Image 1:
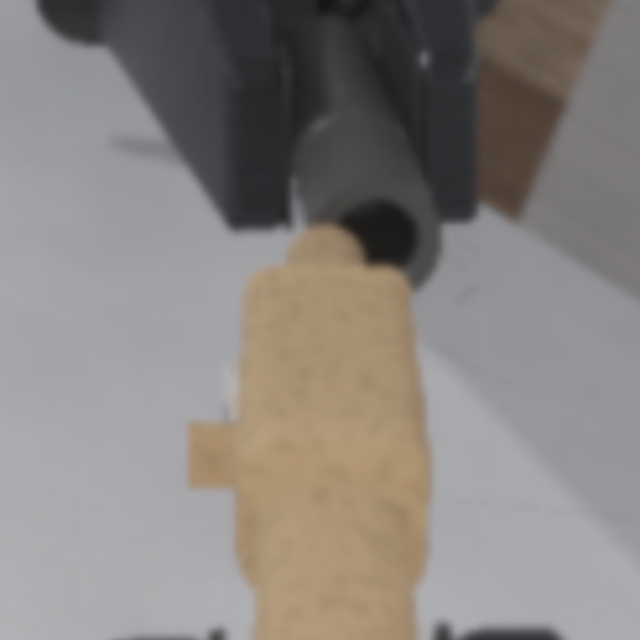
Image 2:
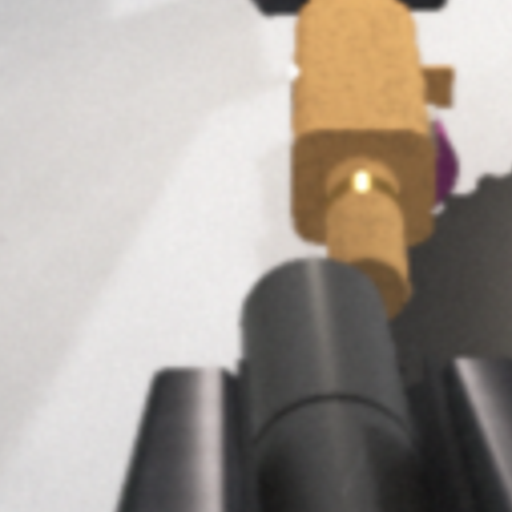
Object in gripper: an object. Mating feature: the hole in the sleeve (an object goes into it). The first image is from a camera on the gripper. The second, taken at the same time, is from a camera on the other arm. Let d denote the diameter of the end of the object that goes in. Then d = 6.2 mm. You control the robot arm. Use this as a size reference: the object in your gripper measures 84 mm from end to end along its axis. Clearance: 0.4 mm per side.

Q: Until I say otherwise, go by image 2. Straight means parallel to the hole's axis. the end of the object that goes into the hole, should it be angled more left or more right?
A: right
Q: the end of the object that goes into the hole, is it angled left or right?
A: left
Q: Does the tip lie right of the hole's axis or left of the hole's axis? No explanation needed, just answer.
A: Right
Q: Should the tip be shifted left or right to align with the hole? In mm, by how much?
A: Left, 4.5 mm
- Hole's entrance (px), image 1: [376, 243]
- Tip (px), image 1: [324, 260]
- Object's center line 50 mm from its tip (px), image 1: [334, 583]
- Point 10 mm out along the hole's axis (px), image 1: [391, 292]
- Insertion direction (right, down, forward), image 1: [-0.03, -0.25, 0.97]
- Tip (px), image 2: [368, 291]
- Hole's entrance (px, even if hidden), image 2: [312, 321]
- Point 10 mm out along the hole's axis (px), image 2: [302, 249]
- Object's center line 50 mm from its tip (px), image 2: [353, 17]
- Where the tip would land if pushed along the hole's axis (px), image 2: [373, 318]
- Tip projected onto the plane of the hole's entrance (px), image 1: [320, 244]
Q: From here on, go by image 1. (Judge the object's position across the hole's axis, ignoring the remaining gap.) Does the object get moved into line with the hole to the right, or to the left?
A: right
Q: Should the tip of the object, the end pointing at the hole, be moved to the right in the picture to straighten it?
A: No
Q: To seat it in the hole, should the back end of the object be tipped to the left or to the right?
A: right
